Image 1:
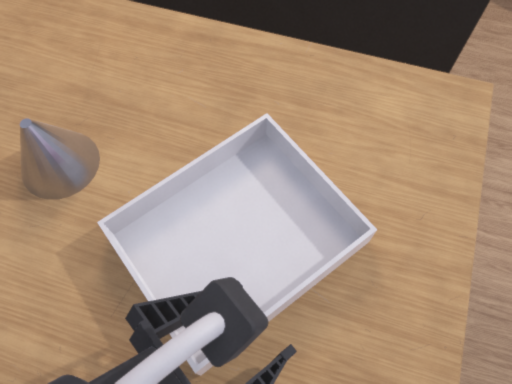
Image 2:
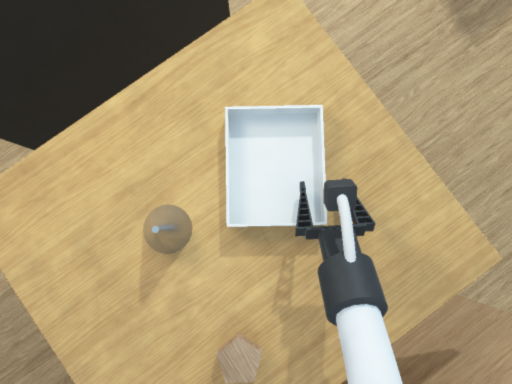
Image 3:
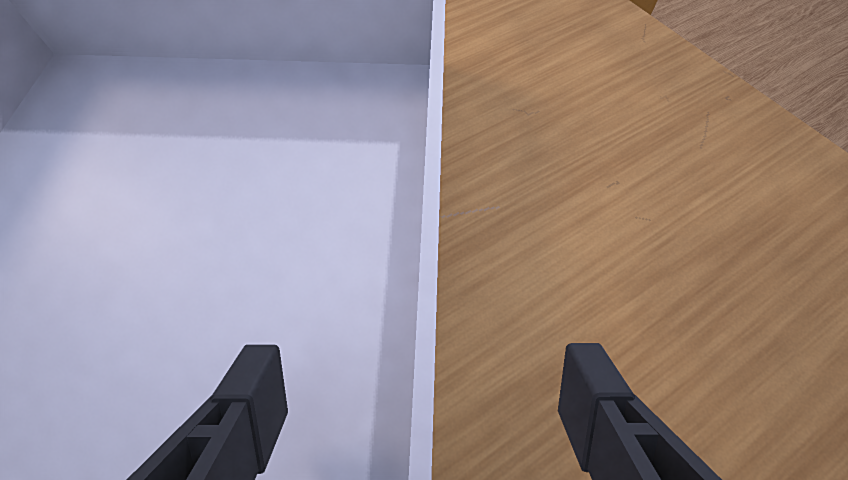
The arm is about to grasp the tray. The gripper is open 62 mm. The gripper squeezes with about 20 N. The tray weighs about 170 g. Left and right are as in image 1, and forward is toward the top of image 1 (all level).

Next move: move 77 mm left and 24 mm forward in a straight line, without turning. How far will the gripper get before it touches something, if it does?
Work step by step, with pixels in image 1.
Path of the gripper's tip: (261, 320) to (174, 292)
Height above the table: 21 mm to 21 mm
After 35 mm, a finger hits the tray at (249, 331).
Answer: About 35 mm
